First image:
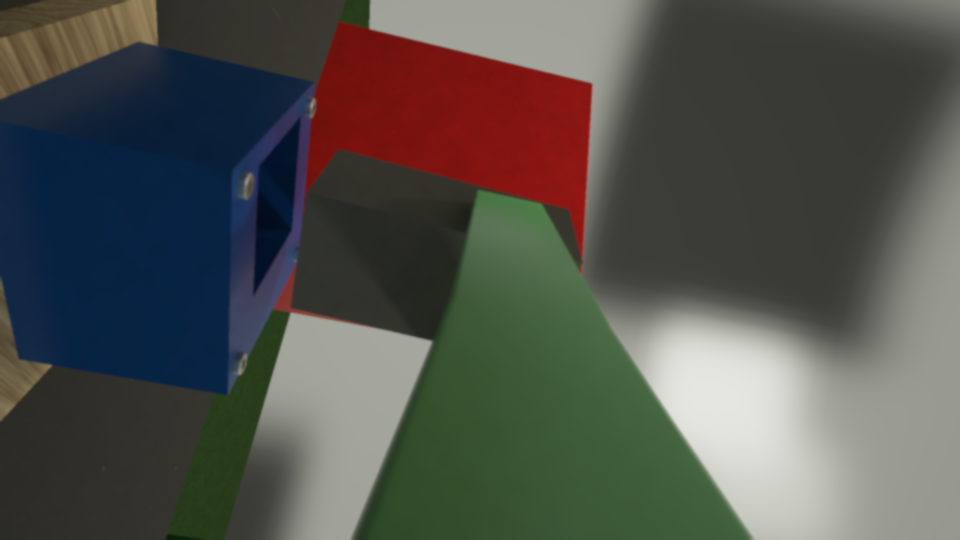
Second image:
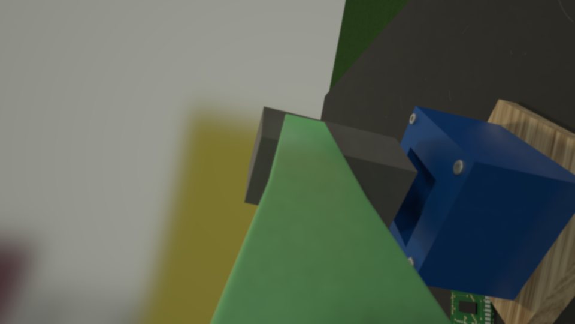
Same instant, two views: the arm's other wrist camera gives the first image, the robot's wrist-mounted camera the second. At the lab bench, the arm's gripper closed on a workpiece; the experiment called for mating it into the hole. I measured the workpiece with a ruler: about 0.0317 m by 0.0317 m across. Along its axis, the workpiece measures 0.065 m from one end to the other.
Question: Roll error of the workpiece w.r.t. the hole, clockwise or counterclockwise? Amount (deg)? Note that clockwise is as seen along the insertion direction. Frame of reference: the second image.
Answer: clockwise, 3°
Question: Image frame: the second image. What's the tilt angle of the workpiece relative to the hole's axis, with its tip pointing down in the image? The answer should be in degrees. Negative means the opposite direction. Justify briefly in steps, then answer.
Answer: Tip at (391, 183)
50 mm back along its center line: (287, 159)
If it were straight, that would be at (286, 161)
The difference has a component of 1.9 px up in the image
At about 2.25 px/mm, that's 1.9 / 2.25 = 0.8 mm
Its back end leans asin(0.8 / 50) = 1° that way, so its tip points down in the image
Answer: +1
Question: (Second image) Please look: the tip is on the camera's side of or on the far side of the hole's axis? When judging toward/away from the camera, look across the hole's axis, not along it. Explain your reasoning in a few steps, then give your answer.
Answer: The second image: tip at (391, 183), hole at (408, 194)
The first image: tip at (315, 225), hole at (277, 203)
Let g be the gap along the axis, d the offset away from the second image's camera, and s the offset downward in the second image
s ≈ -3.8 mm
In the second image it looks 8.1 mm out along the axis: 0.9 g + 0.43 d = 8.1
In the first image it looks 3.6 mm across the axis (down is positive): -0.82 d - 0.57 s = 3.6
Solving: g = 9.8 mm, d = -1.7 mm
Answer: camera's side
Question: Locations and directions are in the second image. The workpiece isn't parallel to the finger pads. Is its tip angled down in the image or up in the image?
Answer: down
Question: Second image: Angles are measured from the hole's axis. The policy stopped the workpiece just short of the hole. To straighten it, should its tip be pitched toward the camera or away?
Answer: Its tip should be pitched toward the camera.
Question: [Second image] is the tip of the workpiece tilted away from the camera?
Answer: yes
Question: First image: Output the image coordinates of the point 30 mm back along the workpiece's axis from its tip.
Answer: (428, 253)
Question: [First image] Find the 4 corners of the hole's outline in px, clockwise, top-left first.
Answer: (301, 115), (292, 230), (252, 297), (258, 166)
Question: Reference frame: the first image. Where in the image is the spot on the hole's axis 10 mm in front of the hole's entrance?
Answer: (317, 211)
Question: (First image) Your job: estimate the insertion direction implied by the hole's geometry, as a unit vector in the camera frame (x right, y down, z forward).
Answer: [-0.97, -0.20, -0.11]
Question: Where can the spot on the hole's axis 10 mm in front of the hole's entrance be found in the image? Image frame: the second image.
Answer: (388, 190)
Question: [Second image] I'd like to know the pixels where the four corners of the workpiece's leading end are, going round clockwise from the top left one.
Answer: (395, 138), (417, 172), (387, 231), (371, 191)
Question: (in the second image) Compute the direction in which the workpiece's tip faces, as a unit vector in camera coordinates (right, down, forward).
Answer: [0.97, 0.21, 0.15]
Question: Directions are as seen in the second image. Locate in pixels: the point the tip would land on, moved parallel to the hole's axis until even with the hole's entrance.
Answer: (411, 187)
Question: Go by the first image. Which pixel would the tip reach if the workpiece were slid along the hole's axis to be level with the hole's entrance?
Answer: (277, 217)
